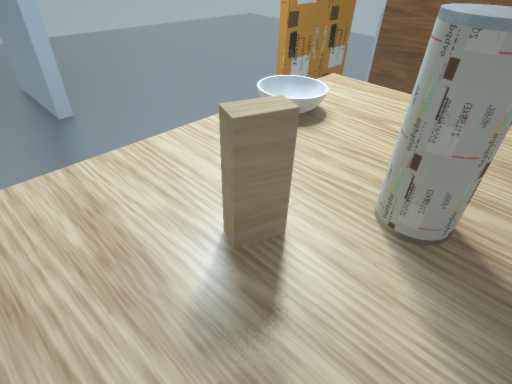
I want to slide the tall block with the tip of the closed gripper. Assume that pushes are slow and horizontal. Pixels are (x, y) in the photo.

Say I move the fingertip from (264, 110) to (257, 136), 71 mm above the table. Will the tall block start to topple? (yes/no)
yes
